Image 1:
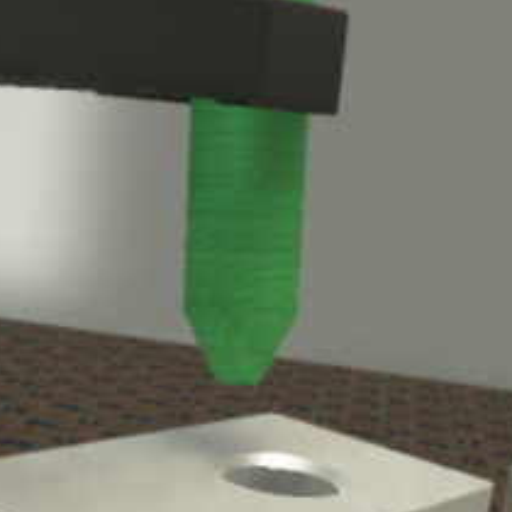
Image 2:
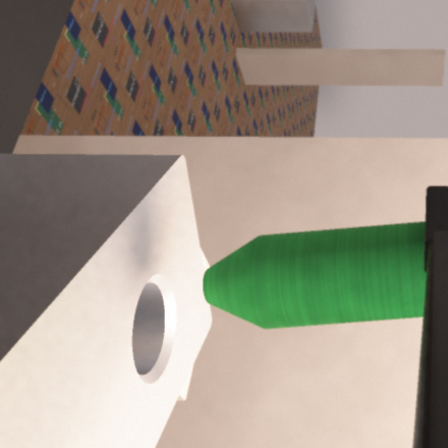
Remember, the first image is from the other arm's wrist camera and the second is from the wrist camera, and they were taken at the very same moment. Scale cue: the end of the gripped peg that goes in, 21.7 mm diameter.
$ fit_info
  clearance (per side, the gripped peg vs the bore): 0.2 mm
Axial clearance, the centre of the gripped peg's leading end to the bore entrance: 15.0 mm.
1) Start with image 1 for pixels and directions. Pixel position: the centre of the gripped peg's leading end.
[237, 381]

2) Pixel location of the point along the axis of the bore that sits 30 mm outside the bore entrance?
[302, 316]

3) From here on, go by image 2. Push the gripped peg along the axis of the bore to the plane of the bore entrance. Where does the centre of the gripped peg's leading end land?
[145, 285]

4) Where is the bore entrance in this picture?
[155, 328]

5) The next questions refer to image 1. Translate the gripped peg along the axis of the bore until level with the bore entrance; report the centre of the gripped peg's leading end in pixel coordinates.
[228, 455]

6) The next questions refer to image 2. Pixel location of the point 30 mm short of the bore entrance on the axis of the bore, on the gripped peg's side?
[278, 329]

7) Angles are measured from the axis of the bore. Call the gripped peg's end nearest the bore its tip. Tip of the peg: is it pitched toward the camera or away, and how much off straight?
Away, 3°

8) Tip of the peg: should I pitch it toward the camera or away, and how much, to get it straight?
Toward, 3°

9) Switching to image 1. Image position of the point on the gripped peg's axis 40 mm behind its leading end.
[246, 167]

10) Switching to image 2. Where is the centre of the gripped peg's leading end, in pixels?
[209, 286]

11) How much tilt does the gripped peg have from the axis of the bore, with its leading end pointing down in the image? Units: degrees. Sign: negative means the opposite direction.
5

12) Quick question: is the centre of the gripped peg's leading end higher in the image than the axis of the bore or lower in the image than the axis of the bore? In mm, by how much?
higher, 10 mm

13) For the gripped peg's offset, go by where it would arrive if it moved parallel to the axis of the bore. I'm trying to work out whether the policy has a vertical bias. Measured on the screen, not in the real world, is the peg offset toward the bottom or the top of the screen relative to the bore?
Top

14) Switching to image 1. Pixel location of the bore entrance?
[281, 474]

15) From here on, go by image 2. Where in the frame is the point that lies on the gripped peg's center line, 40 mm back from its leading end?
[379, 272]

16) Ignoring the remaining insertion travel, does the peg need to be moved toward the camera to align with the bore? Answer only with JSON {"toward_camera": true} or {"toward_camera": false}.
{"toward_camera": false}

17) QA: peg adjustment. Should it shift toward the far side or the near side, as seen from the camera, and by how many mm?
Far side, 8 mm
